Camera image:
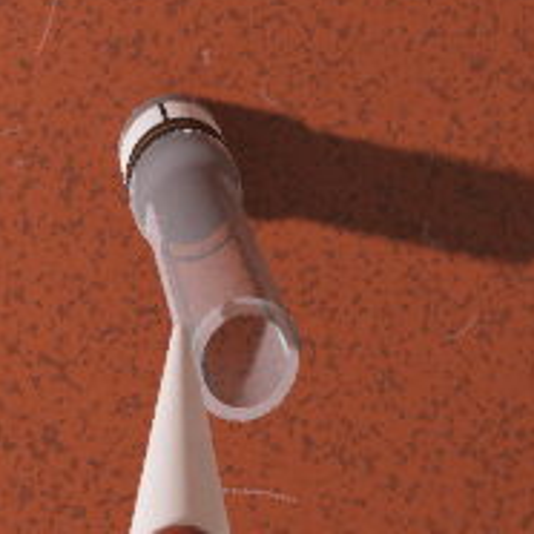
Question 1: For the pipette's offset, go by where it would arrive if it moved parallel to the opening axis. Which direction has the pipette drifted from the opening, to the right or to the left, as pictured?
It has drifted to the left.
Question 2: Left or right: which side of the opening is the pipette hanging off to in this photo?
left
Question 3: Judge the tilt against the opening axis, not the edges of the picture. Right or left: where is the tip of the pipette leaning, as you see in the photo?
right
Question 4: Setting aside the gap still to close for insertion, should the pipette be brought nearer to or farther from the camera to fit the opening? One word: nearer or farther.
farther
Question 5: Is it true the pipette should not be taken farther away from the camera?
No
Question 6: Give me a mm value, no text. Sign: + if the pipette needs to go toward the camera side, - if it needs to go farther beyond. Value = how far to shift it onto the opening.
-10.4
